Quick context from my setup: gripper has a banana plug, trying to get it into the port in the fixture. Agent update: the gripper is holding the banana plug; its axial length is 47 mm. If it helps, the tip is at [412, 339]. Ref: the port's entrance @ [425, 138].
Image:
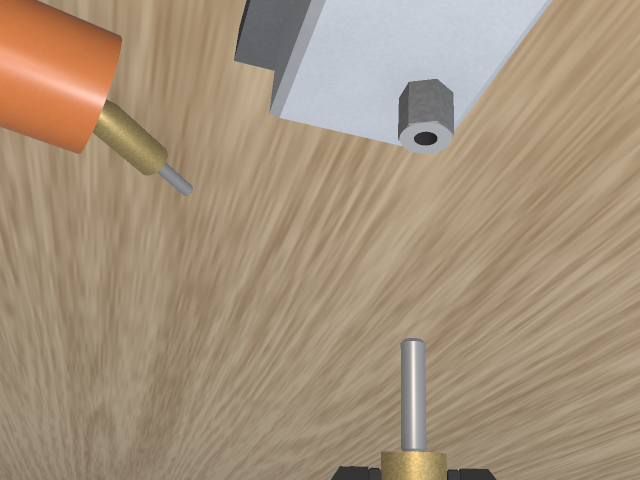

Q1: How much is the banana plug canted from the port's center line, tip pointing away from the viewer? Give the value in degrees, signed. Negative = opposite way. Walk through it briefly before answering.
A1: If it were straight, the banana plug would be seen about 69° from end-on
It's seen about 80° from end-on
Its back end leans 80 - 69 = 11° away from the viewer, so its tip points toward the viewer
Answer: -11
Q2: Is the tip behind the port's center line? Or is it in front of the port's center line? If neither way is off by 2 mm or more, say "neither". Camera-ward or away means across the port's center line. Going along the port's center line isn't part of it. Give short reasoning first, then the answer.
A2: Tip at [412, 339], port at [425, 138]
Gap along the axis ≈ 41.5 mm
Pushed straight in, it lands at [415, 134]
Its miss has a component of 3.8 px toward the viewer
Scale that way ≈ 3.14 px/mm
Offset = 3.8 / 3.14 = 1.2 mm
Answer: neither
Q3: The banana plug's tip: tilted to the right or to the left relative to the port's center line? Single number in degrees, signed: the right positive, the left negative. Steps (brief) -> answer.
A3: Tip at [412, 339]
20 mm back along its center line: [413, 466]
If it were straight, that would be at [411, 463]
The difference has a component of 2.2 px to the right
At about 6.53 px/mm, that's 2.2 / 6.53 = 0.3 mm
Its back end leans asin(0.3 / 20) = 1° that way, so its tip points to the left
Answer: -1
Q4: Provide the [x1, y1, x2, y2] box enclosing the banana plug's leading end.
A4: [404, 338, 421, 341]
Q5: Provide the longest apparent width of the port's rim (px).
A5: 24
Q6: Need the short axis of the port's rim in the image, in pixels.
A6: 14
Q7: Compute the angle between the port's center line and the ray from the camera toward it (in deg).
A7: 54
